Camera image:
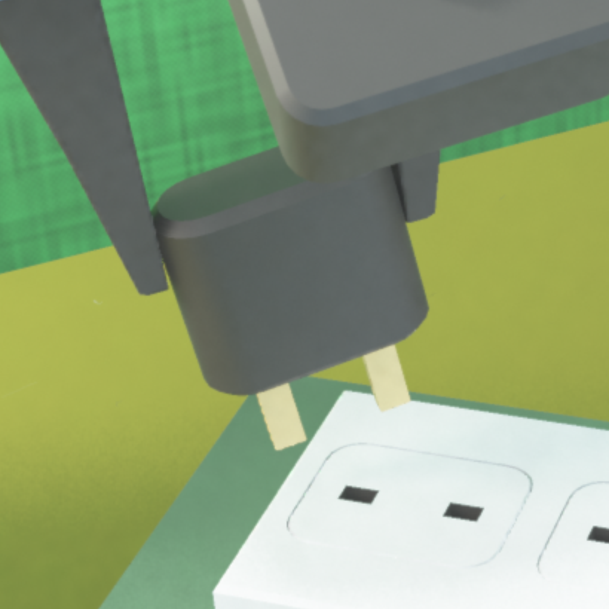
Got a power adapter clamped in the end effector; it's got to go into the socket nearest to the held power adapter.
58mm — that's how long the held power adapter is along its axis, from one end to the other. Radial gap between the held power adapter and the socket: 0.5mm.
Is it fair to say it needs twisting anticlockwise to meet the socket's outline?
No
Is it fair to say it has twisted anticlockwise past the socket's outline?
Yes
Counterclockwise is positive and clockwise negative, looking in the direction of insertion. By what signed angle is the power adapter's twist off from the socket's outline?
+35°
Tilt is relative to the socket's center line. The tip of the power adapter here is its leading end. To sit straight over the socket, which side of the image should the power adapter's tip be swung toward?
Left
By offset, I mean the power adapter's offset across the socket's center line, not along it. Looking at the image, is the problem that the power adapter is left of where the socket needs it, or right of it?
It's left of it.
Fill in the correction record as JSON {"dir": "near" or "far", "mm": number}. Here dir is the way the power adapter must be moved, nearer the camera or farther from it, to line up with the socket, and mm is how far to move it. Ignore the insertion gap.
{"dir": "near", "mm": 11.9}
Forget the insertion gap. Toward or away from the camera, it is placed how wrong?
Too far away from the camera
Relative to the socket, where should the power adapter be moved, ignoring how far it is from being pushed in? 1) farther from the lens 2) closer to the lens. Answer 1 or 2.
2
